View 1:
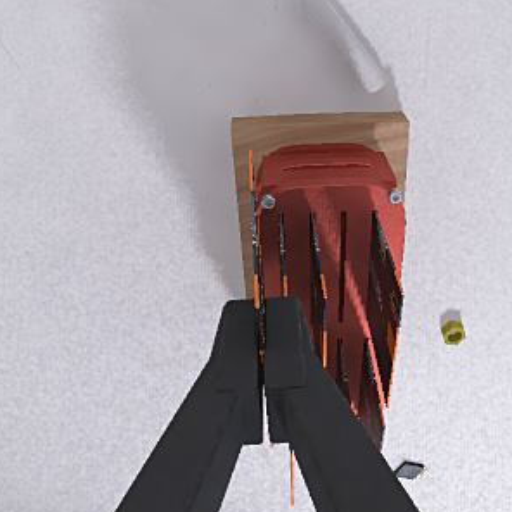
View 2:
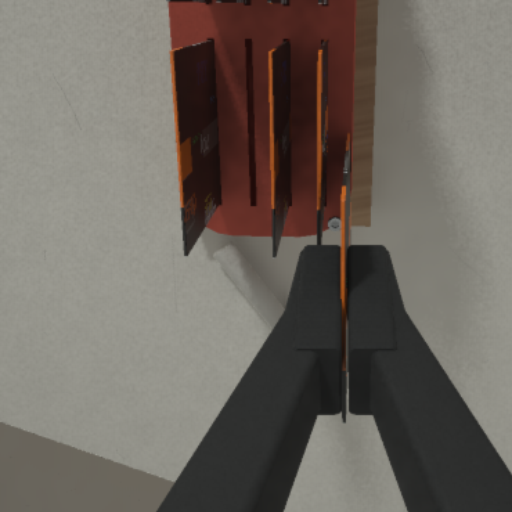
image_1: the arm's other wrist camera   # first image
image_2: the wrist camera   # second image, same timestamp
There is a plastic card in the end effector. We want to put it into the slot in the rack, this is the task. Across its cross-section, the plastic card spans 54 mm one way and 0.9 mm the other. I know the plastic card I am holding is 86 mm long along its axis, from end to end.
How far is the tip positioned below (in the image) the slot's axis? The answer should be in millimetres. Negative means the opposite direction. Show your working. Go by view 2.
Tip at [349, 212], slot at [251, 125]
Gap along the axis ≈ 1.9 mm
Pushed straight in, it lands at [349, 210]
Its miss has a component of 84.2 px toward the bottom of the picture
Scale that way ≈ 2.89 px/mm
Offset = 84.2 / 2.89 = 29.1 mm
Final answer: 29.1

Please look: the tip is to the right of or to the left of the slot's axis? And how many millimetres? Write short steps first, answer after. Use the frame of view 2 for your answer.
Tip at [349, 212], slot at [251, 125]
Gap along the axis ≈ 1.9 mm
Pushed straight in, it lands at [349, 210]
Its miss has a component of 96.4 px to the right
Scale that way ≈ 2.94 px/mm
Offset = 96.4 / 2.94 = 32.8 mm
Final answer: 32.8 mm right

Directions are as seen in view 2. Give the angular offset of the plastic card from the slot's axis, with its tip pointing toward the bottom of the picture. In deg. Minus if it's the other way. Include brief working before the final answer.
Tip at [349, 212]
50 mm back along its center line: [346, 262]
If it were straight, that would be at [351, 266]
The difference has a component of 3.6 px toward the top of the picture
At about 3.41 px/mm, that's 3.6 / 3.41 = 1.1 mm
Its back end leans asin(1.1 / 50) = 1° that way, so its tip points toward the bottom of the picture
Final answer: 1

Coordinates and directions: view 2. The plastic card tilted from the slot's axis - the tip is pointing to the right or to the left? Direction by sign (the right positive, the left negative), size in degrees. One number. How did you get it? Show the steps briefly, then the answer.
Tip at [349, 212]
50 mm back along its center line: [346, 262]
If it were straight, that would be at [351, 266]
The difference has a component of 4.7 px to the left
At about 3.67 px/mm, that's 4.7 / 3.67 = 1.3 mm
Its back end leans asin(1.3 / 50) = 1° that way, so its tip points to the right
Final answer: 1
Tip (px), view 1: [256, 215]
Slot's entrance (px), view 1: [342, 270]
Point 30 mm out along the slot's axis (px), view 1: [352, 317]
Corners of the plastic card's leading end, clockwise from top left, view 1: [249, 153], [251, 153], [263, 269], [260, 270]
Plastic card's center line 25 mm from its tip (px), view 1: [258, 252]
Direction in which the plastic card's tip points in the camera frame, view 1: [-0.02, -0.63, 0.77]
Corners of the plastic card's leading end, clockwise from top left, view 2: [347, 137], [350, 137], [350, 281], [347, 281]
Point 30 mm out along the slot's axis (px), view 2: [237, 143]
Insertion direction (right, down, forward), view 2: [0.01, -0.35, 0.94]
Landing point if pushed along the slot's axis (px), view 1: [256, 212]
